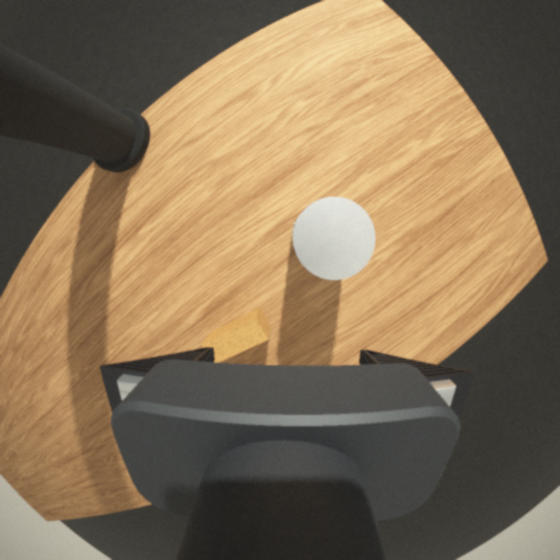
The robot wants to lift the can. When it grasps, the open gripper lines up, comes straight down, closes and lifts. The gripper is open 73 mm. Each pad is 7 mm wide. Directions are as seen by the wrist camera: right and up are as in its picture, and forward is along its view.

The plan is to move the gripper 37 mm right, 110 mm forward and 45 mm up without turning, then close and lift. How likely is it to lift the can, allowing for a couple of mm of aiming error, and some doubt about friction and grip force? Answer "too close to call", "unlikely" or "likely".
unlikely
